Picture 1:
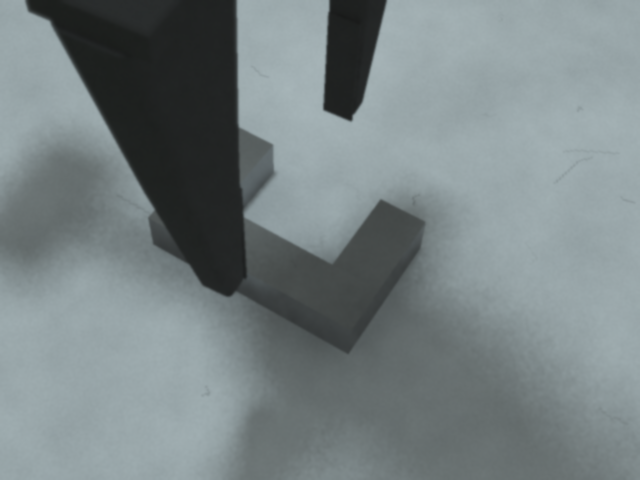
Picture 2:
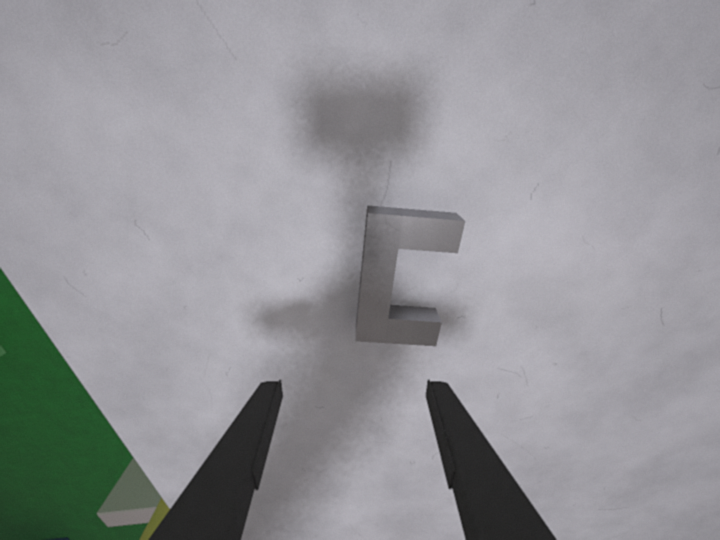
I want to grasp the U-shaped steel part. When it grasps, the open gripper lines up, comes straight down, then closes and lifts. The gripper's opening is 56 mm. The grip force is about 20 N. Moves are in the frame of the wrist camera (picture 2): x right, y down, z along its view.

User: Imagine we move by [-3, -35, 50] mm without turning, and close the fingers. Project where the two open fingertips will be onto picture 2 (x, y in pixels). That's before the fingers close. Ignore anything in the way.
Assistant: [299, 289] and [402, 290]

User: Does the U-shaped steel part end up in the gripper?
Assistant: Yes

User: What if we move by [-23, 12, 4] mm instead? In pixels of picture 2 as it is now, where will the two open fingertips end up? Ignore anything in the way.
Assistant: [228, 413] and [367, 413]

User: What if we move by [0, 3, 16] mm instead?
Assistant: [291, 380] and [418, 380]

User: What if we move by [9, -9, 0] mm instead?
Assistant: [306, 364] and [449, 365]
